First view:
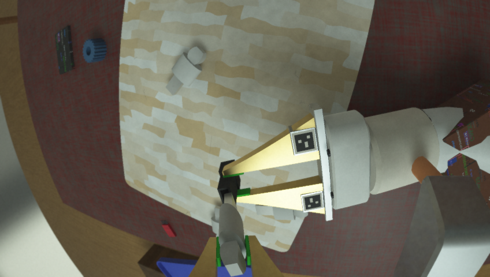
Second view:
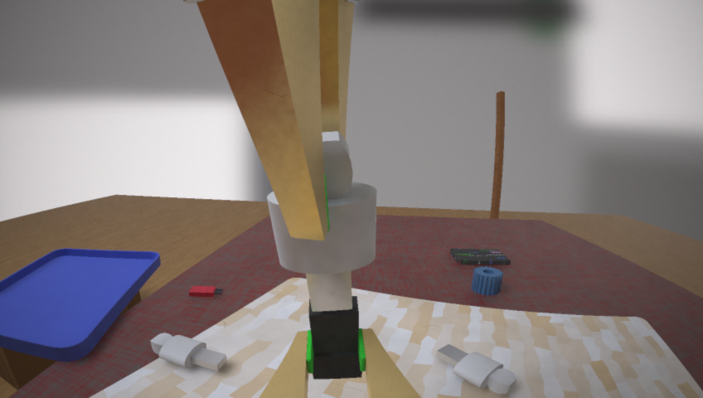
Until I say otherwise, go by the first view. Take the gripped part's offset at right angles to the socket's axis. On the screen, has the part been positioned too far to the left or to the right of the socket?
It has been positioned too far to the right.
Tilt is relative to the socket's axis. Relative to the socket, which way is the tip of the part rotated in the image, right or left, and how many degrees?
Left, 5 degrees
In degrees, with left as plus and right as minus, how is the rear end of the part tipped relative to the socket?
-5°
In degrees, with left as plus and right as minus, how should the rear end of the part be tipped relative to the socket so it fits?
+5°
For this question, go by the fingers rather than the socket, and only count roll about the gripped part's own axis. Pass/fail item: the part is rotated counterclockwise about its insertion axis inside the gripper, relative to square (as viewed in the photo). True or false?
True
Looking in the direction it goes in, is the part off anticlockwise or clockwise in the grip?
anticlockwise
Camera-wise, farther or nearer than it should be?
Nearer
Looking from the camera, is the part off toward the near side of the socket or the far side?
Near side
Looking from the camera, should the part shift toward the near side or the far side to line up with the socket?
Far side
